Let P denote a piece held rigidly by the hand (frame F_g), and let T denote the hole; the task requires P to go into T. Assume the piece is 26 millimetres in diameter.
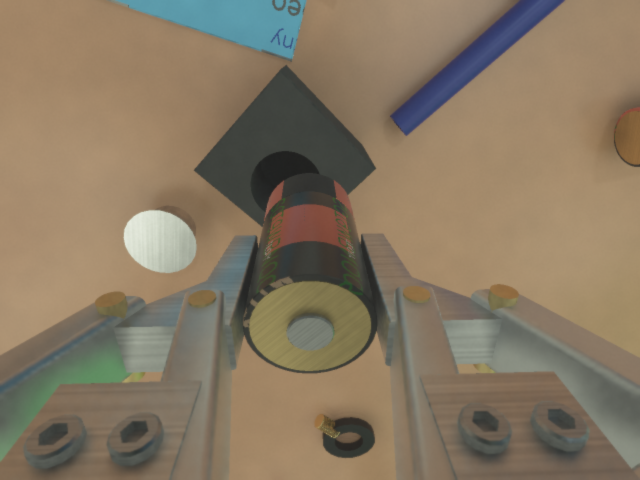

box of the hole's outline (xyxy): [250, 151, 321, 219]
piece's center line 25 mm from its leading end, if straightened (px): (310, 252)
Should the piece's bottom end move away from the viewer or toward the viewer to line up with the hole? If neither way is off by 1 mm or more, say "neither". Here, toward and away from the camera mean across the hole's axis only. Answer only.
away
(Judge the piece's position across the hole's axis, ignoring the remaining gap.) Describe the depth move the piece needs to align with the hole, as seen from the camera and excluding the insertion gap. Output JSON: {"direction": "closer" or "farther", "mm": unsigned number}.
{"direction": "farther", "mm": 2.8}
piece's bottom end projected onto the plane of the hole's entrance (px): (308, 181)
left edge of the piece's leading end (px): (267, 209)
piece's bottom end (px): (309, 212)
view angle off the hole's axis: 19 degrees
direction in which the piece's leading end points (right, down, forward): [-0.03, -0.51, 0.86]
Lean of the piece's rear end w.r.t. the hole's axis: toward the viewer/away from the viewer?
away
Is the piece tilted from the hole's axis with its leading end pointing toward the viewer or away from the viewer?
toward
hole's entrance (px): (286, 186)
